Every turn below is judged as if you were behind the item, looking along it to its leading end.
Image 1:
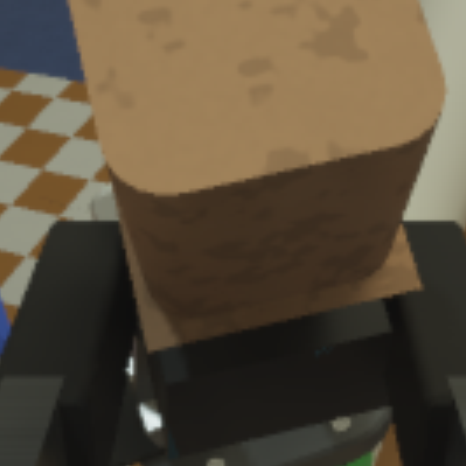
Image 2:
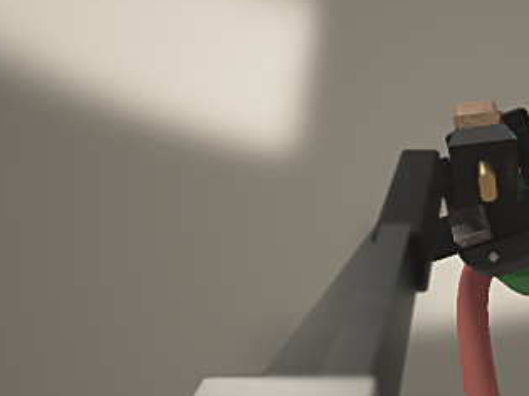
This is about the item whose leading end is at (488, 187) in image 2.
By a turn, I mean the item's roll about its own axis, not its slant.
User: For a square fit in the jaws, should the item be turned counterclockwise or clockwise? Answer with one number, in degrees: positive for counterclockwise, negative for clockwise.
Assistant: -14
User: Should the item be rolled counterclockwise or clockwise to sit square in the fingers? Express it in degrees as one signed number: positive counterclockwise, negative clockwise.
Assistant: -14
